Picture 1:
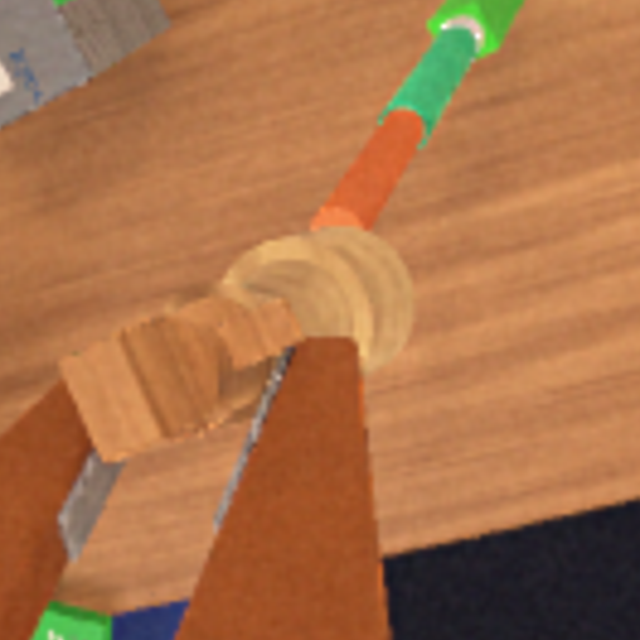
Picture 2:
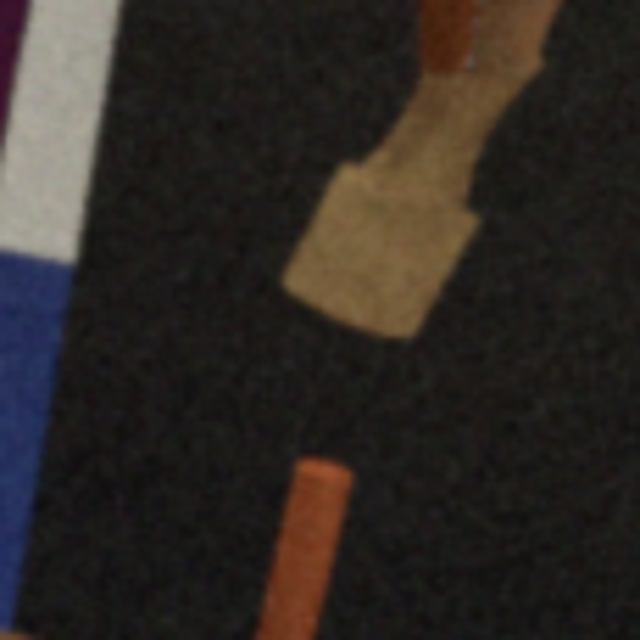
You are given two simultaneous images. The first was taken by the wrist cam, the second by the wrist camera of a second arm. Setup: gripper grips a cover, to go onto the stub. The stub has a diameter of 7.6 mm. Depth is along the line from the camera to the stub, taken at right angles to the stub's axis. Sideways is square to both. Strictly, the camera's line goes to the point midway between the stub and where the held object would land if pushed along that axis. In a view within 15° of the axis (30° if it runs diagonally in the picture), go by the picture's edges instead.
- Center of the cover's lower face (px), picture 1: (341, 301)
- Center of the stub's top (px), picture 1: (337, 233)
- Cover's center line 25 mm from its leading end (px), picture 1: (271, 331)
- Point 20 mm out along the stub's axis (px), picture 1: (307, 281)
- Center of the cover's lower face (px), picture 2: (346, 307)
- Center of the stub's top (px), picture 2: (324, 470)
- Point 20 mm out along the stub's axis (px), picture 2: (353, 346)
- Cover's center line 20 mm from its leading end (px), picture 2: (415, 181)
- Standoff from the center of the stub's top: 26.9 mm
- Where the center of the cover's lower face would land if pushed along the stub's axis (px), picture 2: (307, 478)
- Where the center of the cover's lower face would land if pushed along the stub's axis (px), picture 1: (377, 235)

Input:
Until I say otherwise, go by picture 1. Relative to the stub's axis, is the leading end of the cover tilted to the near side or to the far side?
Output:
Far side

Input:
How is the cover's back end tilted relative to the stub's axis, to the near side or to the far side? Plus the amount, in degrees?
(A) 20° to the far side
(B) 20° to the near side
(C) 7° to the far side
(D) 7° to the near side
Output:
D

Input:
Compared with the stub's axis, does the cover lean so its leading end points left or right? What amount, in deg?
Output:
12° right
